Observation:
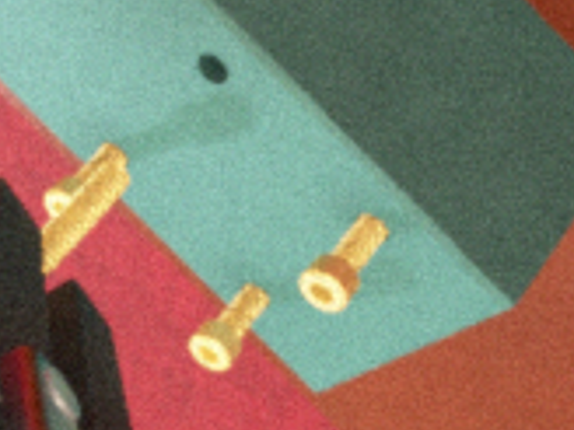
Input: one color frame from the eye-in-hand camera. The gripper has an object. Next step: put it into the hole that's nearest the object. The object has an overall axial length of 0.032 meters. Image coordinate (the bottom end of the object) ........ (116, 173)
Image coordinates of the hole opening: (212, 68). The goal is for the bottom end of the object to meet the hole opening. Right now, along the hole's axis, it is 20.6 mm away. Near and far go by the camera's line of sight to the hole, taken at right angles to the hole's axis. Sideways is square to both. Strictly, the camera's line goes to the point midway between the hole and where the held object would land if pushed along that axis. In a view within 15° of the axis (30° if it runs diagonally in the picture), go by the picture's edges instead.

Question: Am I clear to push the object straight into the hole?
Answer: Yes. It's lined up and straight, so push it straight in.
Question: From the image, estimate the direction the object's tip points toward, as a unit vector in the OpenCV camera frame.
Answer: [0.60, -0.66, 0.45]
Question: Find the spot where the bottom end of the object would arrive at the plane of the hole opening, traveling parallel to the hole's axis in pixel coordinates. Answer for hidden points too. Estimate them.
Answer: (212, 69)
